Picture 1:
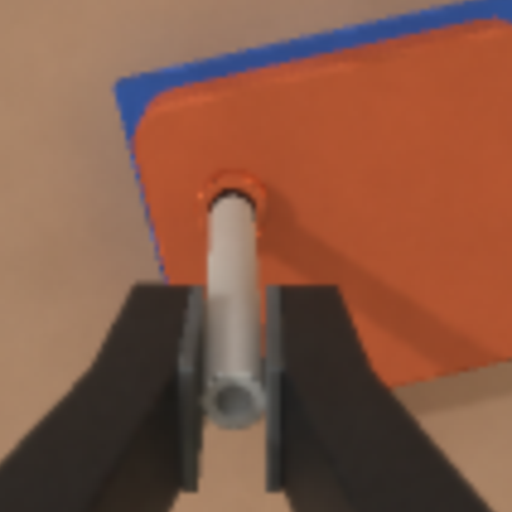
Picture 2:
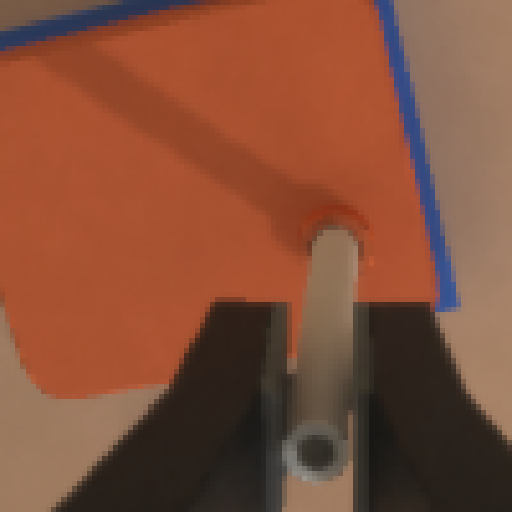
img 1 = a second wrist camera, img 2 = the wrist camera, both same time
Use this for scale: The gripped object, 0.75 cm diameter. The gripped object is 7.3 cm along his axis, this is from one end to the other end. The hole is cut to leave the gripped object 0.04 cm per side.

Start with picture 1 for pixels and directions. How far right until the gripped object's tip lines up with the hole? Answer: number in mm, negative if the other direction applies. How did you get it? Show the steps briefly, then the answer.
Tip at (232, 217), hole at (232, 211)
Gap along the axis ≈ 1.2 mm
Pushed straight in, it lands at (232, 215)
Its miss has a component of 0.3 px right
Scale that way ≈ 5.74 px/mm
Offset = 0.3 / 5.74 = 0.1 mm
Answer: -0.1

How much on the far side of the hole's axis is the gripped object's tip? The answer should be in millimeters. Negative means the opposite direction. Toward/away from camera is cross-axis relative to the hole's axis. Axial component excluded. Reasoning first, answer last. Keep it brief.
Picture 1: tip at (232, 217), hole at (232, 211)
Picture 2: tip at (335, 248), hole at (335, 250)
Let g be the gap along the axis, d the offset away from picture 1's camera, and s the offset to the right in picture 1
s ≈ 0.1 mm
In picture 1 it looks 0.9 mm out along the axis: 0.28 g + 0.96 d = 0.9
In picture 2 it looks -0.2 mm out along the axis: 0.3 g - 0.95 d - 0.05 s = -0.2
Solving: g = 1.2 mm, d = 0.6 mm
Answer: 0.6

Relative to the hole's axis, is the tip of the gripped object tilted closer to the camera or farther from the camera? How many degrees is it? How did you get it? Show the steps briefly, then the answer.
If it were straight, the gripped object would be seen about 17° from end-on
It's seen about 17° from end-on
Its rear end leans 17 - 17 = 0°
Answer: 0 deg

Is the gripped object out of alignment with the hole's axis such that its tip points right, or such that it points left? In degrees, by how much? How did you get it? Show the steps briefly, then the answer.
Tip at (232, 217)
50 mm back along its center line: (233, 325)
If it were straight, that would be at (224, 325)
The difference has a component of 8.7 px right
At about 7.61 px/mm, that's 8.7 / 7.61 = 1.1 mm
Its rear end leans asin(1.1 / 50) = 1° that way, so its tip points left
Answer: Left, 1 deg
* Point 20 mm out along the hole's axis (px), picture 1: (230, 247)
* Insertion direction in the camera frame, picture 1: [0.00, -0.20, 0.98]
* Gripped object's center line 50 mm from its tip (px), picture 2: (323, 369)
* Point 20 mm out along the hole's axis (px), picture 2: (334, 291)
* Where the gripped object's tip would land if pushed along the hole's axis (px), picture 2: (335, 246)
